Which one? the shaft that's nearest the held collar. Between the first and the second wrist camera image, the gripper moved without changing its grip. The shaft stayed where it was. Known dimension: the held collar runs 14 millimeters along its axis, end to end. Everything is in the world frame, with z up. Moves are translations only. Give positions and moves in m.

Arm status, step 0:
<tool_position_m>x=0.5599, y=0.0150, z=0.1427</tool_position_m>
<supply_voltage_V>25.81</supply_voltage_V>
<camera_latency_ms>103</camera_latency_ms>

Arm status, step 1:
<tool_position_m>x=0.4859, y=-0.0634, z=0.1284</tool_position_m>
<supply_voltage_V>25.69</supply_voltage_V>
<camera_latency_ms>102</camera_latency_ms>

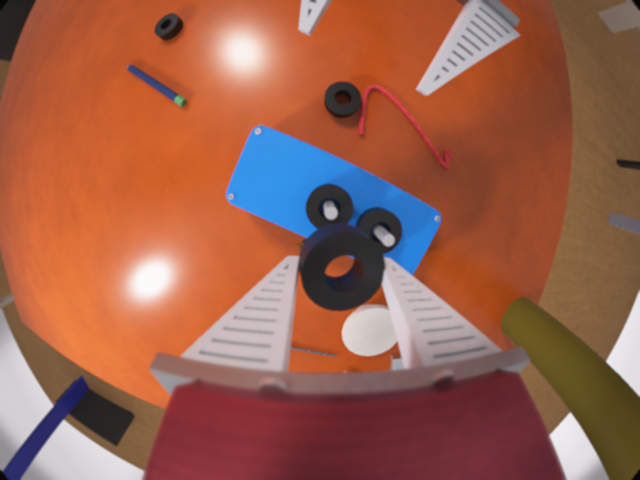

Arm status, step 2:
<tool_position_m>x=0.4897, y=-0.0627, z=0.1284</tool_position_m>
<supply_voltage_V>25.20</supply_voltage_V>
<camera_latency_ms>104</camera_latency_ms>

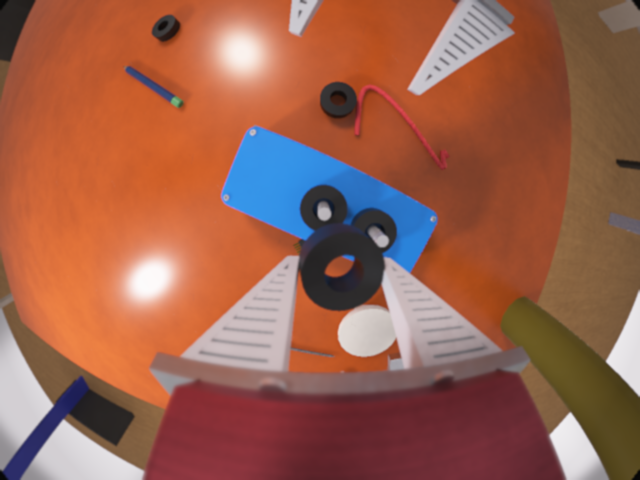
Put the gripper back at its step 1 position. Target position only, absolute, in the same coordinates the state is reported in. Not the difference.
x=0.4859, y=-0.0634, z=0.1284
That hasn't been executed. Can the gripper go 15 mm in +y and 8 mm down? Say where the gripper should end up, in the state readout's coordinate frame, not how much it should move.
x=0.4897, y=-0.0477, z=0.1204
